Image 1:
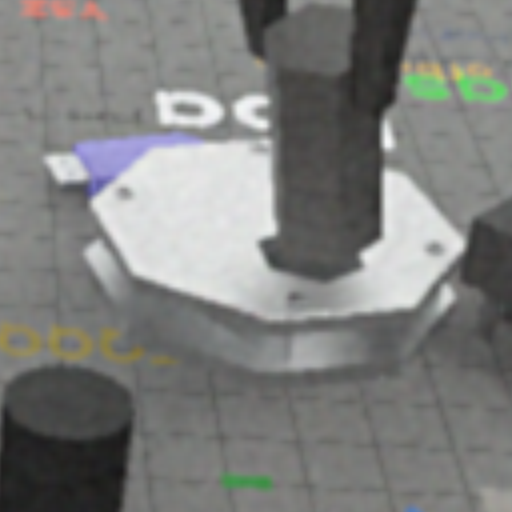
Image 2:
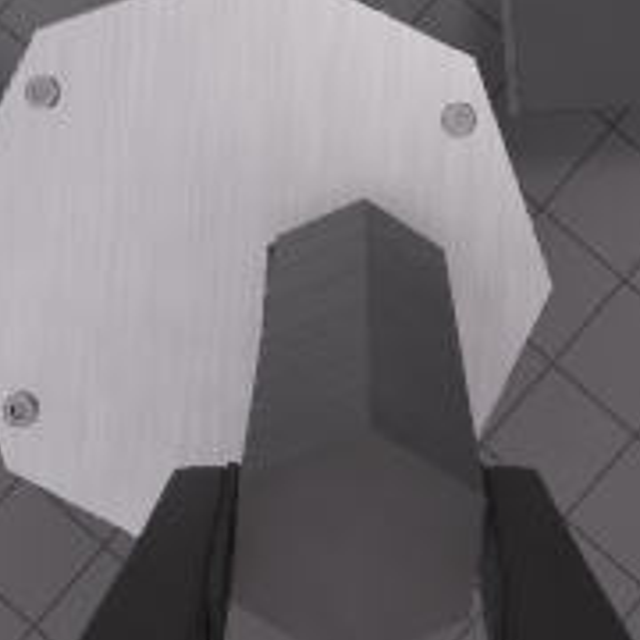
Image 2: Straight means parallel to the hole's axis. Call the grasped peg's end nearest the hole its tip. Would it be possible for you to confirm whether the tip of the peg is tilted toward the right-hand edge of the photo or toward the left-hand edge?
It is tilted toward the left-hand edge.
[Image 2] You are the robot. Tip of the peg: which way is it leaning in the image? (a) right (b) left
b
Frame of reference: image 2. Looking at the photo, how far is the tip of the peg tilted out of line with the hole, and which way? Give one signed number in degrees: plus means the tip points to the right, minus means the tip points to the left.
-2°
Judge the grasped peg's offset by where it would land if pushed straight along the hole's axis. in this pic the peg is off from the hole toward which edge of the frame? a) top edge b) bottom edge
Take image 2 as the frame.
a
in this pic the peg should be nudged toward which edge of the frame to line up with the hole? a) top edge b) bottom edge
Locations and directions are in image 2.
b
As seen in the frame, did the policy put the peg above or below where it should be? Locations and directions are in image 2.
Above
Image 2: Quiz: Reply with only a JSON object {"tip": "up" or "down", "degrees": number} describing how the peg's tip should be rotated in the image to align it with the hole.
{"tip": "down", "degrees": 17}
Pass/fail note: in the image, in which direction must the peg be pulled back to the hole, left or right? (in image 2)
Left
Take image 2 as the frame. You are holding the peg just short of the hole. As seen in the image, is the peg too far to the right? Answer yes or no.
Yes
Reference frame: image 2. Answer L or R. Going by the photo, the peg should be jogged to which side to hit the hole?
L
